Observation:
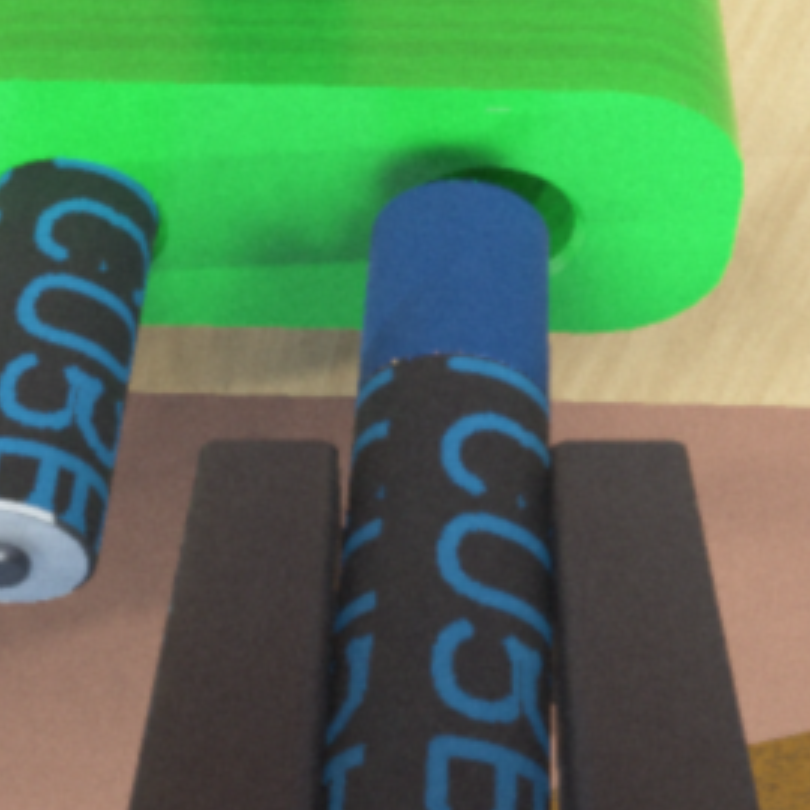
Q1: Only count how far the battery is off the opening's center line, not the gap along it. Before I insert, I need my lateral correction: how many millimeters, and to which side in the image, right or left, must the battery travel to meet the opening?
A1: 2.5 mm, right
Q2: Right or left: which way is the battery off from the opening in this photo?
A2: It's off to the left.
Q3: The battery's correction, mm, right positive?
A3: 2.5 mm
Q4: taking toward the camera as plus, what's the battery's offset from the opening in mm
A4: +7.1 mm
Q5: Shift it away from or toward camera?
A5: Away
